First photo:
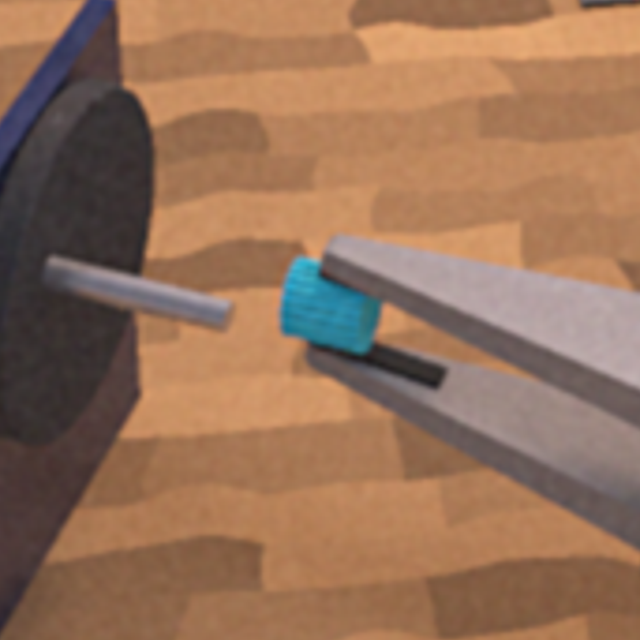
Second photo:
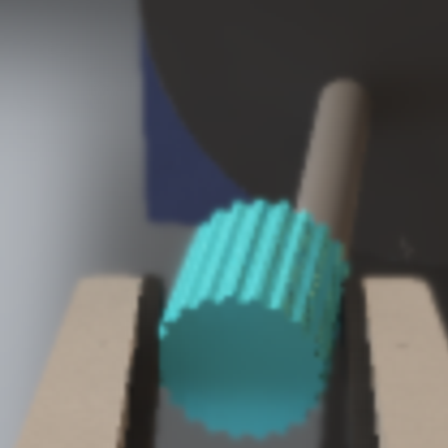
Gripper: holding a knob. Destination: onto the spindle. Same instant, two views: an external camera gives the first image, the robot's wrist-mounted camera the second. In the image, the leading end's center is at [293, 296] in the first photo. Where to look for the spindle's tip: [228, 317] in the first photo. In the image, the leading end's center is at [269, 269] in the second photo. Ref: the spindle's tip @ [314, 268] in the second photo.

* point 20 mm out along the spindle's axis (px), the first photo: [316, 339]
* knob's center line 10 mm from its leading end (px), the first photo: [336, 305]
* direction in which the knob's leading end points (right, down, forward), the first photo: [-0.97, -0.21, 0.10]
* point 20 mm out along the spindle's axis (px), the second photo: [295, 371]
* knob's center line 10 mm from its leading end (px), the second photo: [253, 323]
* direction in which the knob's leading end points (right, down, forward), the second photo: [0.16, -0.54, 0.83]
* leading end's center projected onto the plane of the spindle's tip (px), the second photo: [282, 212]
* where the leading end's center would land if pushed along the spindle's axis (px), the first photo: [240, 283]
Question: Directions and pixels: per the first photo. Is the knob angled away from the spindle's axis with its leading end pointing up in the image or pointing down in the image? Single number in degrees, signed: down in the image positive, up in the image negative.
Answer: +1.6
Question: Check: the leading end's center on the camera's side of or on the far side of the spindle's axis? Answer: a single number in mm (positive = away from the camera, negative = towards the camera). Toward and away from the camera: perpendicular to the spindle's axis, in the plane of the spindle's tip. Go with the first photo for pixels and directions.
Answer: +2.3
